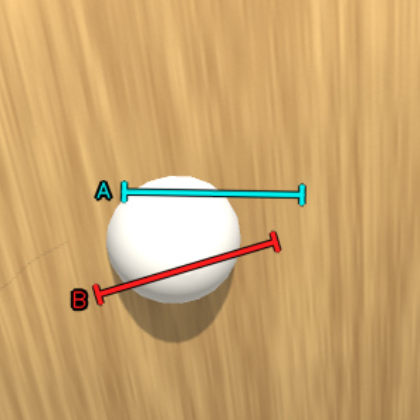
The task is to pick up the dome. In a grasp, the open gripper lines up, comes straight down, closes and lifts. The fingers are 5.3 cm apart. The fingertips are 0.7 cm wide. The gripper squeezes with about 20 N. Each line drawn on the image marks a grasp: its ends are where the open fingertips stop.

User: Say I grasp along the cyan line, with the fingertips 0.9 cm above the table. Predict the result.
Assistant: A finger catches its edge, and pushes it aside.
